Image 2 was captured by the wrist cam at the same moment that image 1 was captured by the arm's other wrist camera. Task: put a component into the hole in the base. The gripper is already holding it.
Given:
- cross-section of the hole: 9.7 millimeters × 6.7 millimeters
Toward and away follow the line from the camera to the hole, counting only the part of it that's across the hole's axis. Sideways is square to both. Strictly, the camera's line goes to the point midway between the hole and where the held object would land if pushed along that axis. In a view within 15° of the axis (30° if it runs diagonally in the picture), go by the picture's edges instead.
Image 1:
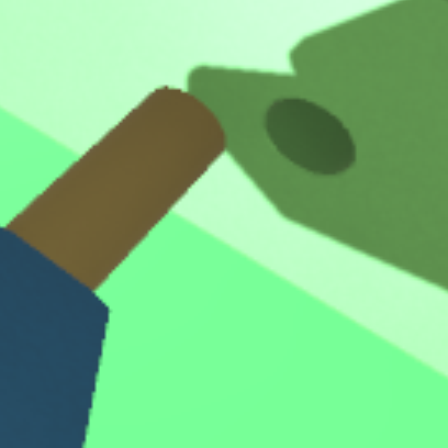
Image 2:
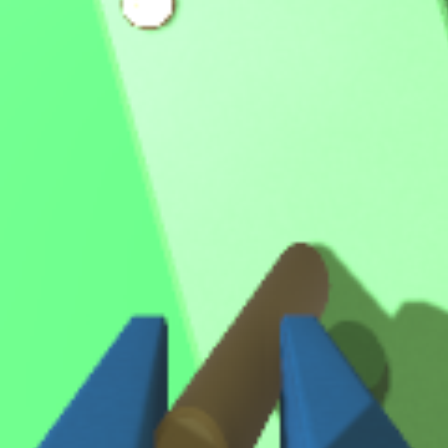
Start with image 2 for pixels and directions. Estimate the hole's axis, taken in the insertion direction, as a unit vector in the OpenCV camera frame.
[0.07, 0.01, 1.00]

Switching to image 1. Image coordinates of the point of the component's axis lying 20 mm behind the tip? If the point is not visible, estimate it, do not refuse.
[84, 224]

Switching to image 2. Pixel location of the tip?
[301, 284]

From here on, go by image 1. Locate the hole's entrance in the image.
[308, 137]

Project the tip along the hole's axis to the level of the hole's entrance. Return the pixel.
[210, 107]

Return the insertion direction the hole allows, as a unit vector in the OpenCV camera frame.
[0.24, -0.28, 0.93]

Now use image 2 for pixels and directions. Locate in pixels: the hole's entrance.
[354, 369]

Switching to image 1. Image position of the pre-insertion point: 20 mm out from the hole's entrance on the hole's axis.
[215, 211]

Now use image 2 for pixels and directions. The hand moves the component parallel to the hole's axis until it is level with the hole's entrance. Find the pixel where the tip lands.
[302, 279]

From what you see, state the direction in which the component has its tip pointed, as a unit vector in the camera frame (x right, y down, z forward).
[0.18, -0.10, 0.98]

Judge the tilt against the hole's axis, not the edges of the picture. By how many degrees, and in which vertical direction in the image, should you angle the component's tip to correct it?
6° down

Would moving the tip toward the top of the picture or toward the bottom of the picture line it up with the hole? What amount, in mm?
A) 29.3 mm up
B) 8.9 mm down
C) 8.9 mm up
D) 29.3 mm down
B

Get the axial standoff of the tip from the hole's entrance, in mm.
4.1 mm

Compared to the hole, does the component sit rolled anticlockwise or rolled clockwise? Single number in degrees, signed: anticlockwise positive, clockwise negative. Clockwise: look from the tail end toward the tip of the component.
-16

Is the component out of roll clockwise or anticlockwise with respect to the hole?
clockwise

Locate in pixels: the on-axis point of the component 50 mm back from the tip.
[207, 439]

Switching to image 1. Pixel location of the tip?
[190, 119]

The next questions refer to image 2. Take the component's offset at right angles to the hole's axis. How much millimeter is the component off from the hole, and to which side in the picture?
5.2 mm to the left

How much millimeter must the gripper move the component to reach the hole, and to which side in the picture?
5.2 mm to the right

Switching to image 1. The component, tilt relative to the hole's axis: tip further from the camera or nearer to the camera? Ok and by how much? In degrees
nearer, 5°

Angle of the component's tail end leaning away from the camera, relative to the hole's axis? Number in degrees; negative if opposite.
5
